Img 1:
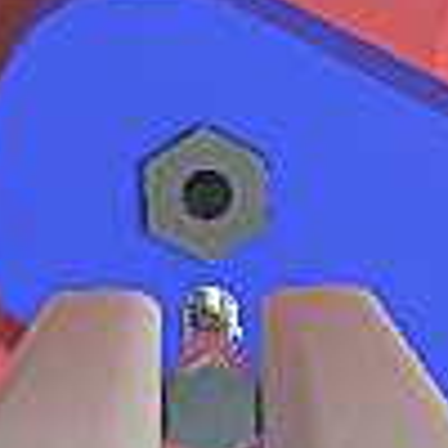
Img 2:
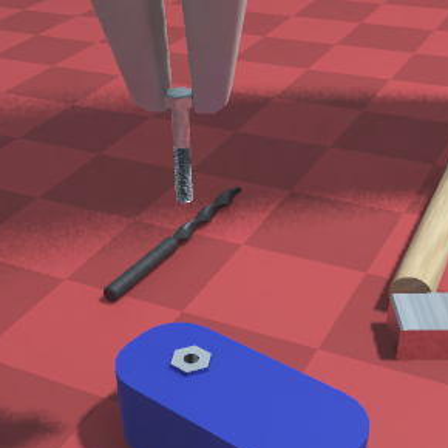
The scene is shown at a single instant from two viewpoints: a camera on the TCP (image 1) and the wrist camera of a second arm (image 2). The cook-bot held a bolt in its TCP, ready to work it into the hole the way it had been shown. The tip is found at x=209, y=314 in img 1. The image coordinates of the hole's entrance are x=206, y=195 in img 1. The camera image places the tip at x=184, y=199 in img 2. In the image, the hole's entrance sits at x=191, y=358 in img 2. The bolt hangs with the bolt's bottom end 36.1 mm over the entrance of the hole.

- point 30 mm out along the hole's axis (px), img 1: x=208, y=302
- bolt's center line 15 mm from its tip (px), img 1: x=211, y=388
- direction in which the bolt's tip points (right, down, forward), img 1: [0.01, 0.01, 1.00]
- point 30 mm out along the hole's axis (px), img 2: x=184, y=231
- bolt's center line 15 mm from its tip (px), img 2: x=180, y=117
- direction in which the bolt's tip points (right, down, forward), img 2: [0.04, 0.77, 0.64]
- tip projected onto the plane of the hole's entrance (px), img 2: x=192, y=356
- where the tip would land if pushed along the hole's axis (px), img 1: x=206, y=182
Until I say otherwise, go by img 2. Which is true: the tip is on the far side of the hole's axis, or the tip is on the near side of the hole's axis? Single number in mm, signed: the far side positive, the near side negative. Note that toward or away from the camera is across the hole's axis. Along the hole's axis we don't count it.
1
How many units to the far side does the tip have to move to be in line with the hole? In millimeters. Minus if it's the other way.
-1
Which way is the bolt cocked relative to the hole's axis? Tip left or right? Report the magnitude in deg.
0°
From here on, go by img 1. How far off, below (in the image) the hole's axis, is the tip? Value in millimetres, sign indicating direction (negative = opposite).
-1
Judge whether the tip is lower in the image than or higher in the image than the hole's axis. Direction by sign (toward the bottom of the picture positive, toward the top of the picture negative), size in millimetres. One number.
-1
